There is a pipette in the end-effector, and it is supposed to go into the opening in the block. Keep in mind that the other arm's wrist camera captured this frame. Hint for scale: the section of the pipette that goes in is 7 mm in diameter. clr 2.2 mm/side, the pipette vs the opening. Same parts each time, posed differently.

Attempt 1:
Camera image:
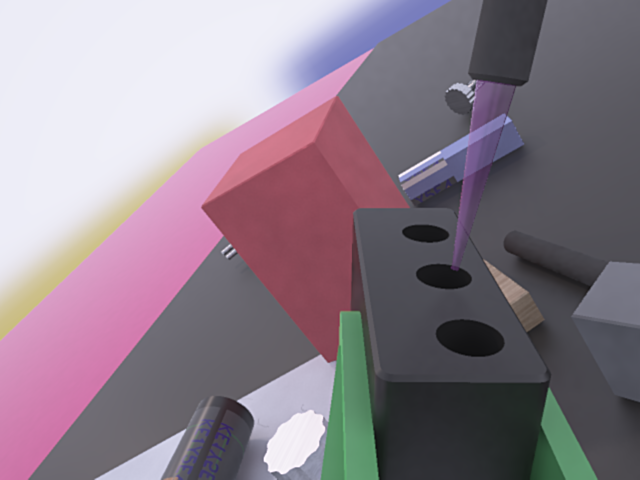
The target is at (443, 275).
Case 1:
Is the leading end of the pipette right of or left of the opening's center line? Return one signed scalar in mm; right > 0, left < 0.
2.1
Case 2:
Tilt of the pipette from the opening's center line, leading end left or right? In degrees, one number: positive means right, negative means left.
-5.9
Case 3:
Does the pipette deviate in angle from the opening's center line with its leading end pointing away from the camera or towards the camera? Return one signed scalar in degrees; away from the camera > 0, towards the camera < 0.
-9.3

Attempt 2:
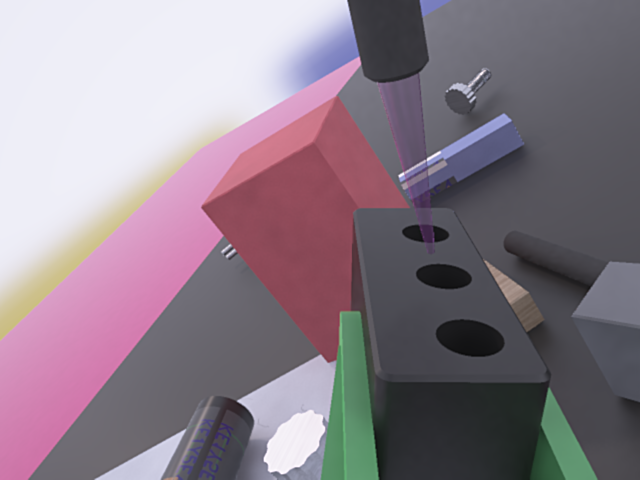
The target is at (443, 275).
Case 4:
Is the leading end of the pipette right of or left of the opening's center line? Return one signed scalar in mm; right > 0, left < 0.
-2.8
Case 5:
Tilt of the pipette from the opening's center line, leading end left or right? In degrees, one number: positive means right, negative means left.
12.6
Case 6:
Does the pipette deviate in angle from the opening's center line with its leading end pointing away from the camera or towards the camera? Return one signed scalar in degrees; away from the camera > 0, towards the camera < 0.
11.3

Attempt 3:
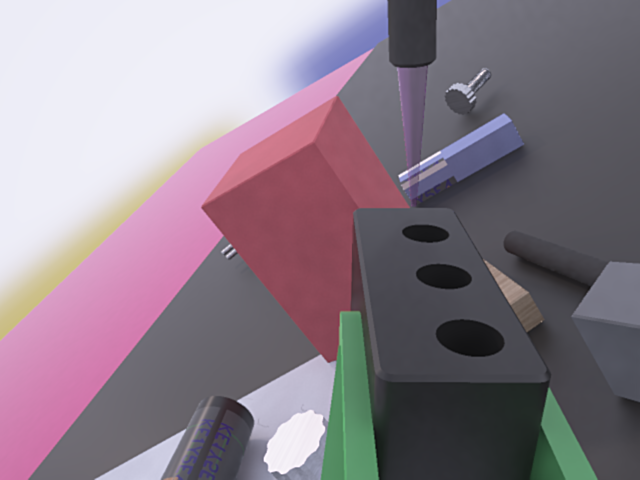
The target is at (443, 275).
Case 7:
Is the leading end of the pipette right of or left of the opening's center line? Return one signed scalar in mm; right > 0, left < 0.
-8.0
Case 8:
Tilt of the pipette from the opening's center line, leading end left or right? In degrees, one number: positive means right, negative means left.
4.1
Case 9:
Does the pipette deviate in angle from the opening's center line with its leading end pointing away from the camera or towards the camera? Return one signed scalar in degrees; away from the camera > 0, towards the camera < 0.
5.7

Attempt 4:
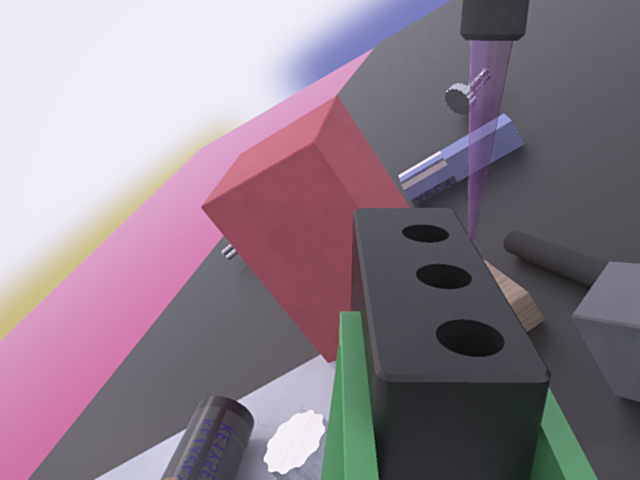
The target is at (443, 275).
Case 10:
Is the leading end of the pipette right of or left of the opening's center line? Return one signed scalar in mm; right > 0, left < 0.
4.5
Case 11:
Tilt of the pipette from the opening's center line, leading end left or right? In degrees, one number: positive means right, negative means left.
0.8
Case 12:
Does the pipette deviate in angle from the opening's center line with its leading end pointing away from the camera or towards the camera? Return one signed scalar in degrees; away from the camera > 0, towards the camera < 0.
-3.6

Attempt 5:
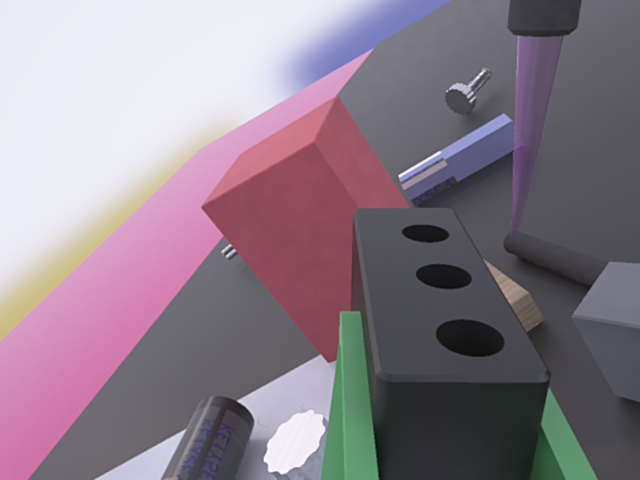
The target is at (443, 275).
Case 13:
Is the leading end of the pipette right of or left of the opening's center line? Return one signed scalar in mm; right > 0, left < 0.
12.4
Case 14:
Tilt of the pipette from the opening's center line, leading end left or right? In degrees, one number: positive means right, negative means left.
1.3
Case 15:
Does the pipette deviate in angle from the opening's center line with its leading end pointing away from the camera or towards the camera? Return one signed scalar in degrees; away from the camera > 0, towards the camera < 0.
2.0

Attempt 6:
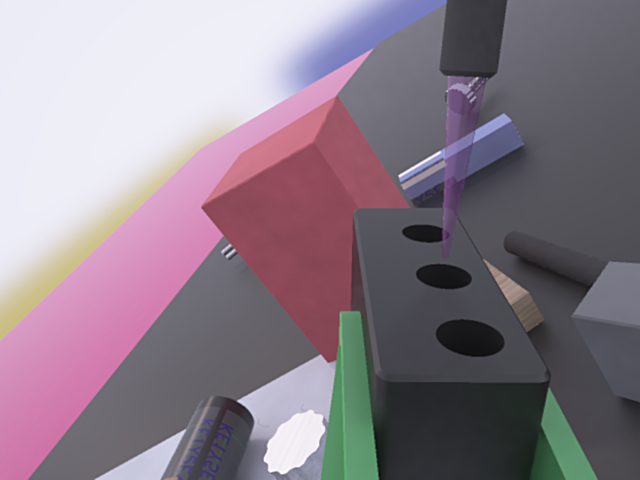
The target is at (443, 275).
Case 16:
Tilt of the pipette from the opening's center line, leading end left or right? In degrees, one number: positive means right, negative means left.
-1.1
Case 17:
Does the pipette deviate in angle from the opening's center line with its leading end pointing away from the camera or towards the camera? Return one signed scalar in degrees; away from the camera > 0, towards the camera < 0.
-7.2

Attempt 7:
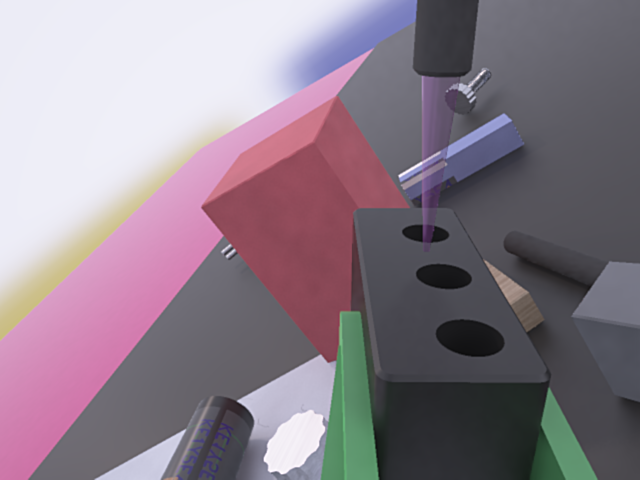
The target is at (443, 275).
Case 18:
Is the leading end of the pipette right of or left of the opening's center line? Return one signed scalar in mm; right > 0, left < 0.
-4.0
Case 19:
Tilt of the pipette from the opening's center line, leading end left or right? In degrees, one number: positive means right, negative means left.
0.0
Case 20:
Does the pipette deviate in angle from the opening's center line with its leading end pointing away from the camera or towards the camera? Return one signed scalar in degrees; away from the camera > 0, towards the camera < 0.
0.0

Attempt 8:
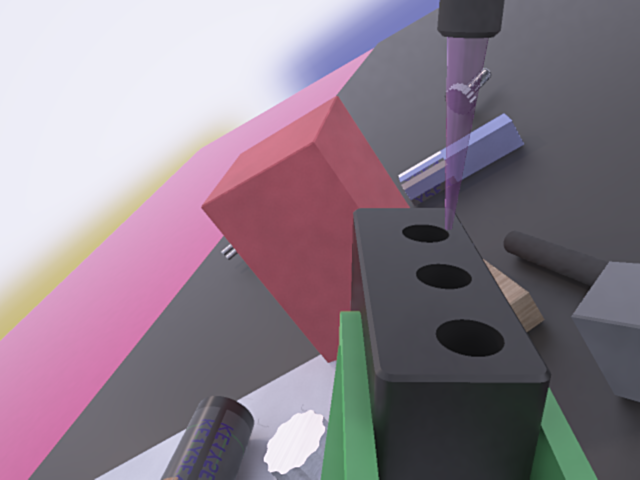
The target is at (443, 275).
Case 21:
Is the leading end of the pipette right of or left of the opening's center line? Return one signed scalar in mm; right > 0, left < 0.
0.0
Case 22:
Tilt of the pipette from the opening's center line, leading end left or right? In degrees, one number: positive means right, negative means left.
0.0
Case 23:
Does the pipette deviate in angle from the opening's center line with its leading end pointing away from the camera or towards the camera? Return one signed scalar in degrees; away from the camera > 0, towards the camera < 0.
0.0
